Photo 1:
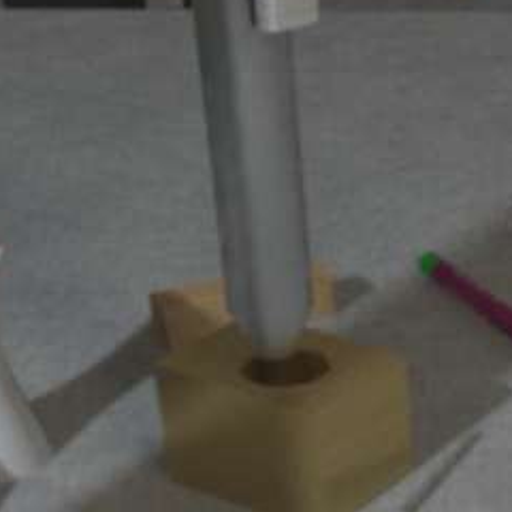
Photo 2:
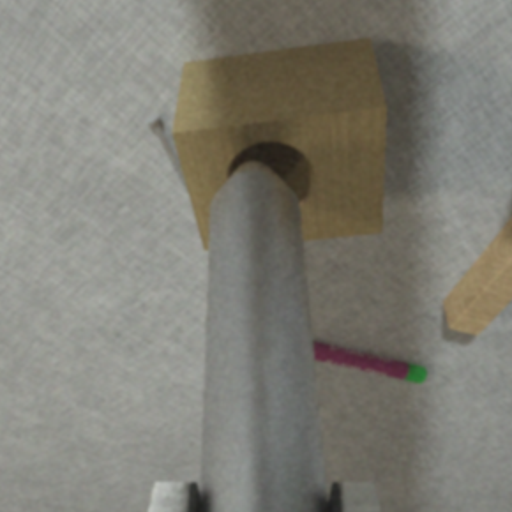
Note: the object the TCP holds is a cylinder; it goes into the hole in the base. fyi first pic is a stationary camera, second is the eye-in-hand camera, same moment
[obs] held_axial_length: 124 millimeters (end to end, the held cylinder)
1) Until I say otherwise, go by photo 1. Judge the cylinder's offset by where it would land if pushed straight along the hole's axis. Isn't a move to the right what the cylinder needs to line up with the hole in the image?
Yes

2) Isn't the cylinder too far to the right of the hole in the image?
No

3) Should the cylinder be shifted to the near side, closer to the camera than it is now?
No

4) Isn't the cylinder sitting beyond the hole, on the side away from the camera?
No

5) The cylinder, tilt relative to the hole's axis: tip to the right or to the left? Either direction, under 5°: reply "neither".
neither

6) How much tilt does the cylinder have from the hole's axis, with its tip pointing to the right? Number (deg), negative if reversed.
-1

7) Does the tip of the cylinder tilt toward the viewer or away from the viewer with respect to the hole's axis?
toward

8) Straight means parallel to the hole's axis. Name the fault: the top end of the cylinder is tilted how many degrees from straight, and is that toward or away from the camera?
3 degrees away from the camera
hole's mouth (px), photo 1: (286,366)
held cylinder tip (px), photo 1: (275,351)
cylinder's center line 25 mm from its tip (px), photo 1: (267,276)
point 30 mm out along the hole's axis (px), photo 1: (276,280)
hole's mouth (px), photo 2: (270,181)
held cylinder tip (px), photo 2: (254,178)
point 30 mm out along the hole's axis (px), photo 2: (270,242)
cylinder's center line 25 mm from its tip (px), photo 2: (255,235)
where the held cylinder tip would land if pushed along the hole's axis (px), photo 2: (254,160)
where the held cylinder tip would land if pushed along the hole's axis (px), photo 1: (278,379)

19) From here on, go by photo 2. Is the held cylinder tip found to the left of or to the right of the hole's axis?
left

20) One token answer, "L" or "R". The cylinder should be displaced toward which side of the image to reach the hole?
R
